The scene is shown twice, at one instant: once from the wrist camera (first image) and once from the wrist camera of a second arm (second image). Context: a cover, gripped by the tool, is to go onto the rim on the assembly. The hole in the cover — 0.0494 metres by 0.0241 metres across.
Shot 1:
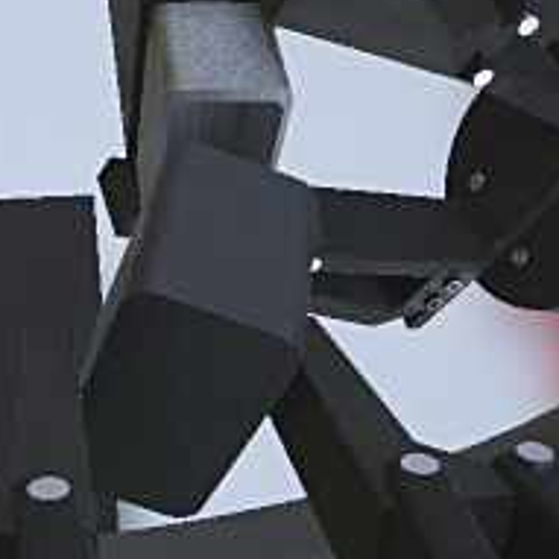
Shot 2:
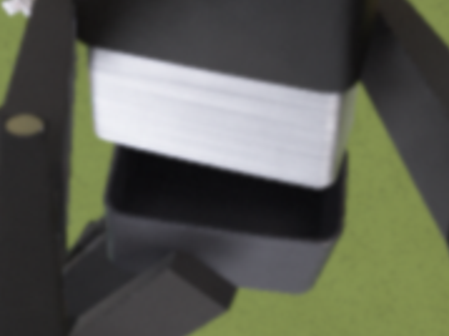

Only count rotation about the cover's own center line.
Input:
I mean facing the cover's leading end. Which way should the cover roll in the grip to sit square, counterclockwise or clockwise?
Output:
clockwise

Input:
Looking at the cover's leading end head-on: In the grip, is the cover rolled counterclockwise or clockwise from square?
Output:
counterclockwise
